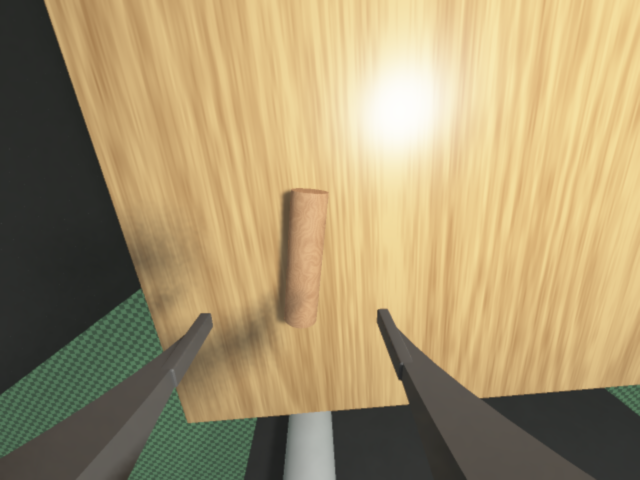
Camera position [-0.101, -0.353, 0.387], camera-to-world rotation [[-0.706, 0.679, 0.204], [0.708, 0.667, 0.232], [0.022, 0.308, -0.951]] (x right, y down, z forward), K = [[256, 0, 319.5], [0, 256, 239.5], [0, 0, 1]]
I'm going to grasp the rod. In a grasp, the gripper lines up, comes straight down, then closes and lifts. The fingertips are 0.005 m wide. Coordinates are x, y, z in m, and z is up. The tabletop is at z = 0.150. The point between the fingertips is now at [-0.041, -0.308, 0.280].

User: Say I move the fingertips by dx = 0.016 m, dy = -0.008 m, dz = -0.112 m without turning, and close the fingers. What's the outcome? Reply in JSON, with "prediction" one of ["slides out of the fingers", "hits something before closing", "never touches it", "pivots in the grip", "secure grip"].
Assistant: {"prediction": "secure grip"}
